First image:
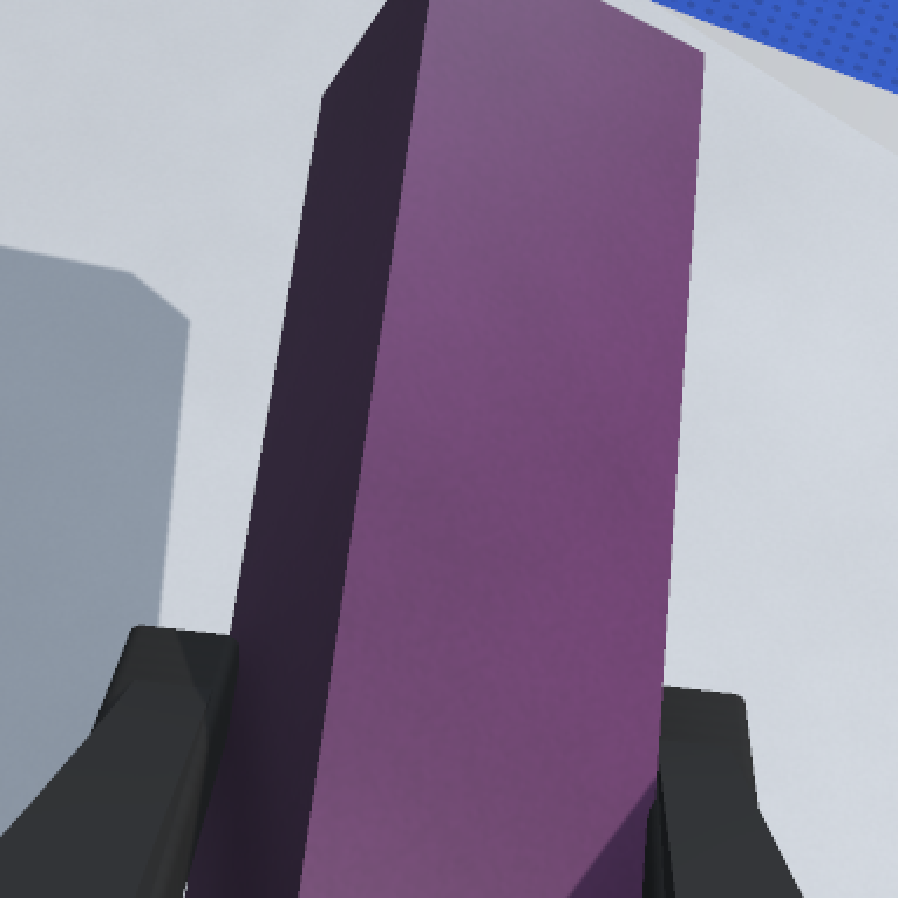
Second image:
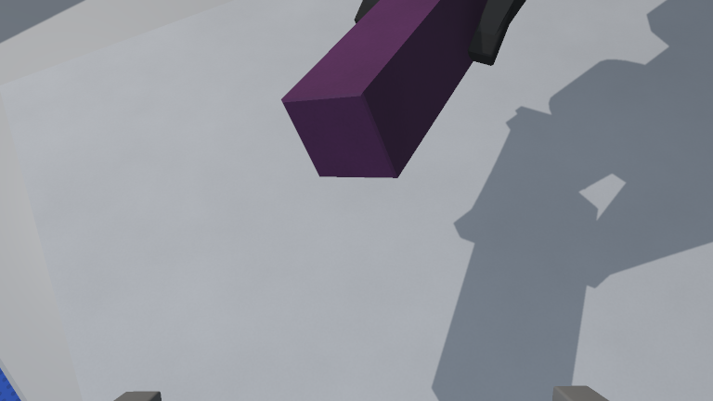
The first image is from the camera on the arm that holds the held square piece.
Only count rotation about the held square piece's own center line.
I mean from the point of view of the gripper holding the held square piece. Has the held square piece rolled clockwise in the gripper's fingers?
Yes
